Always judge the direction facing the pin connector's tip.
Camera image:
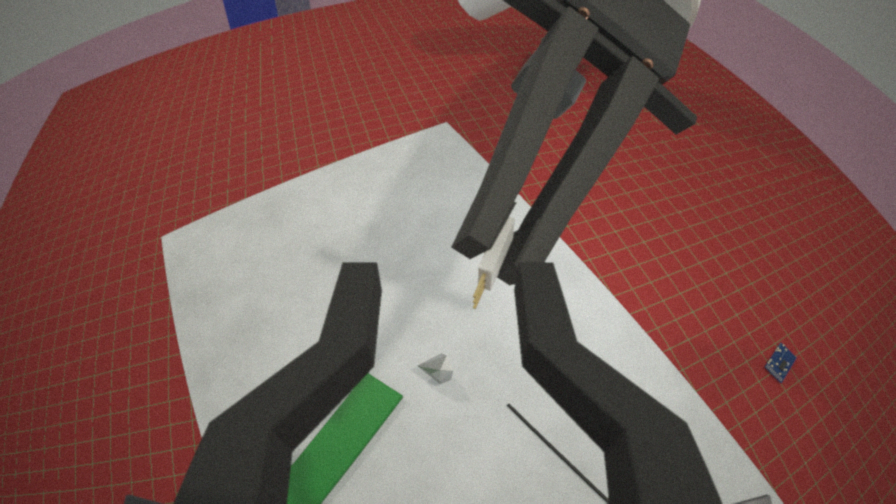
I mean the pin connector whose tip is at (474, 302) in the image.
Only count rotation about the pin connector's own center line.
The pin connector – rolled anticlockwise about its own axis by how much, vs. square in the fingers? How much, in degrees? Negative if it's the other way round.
+27

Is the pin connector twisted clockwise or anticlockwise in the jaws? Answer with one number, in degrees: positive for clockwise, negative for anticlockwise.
-27

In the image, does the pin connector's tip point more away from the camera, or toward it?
Toward
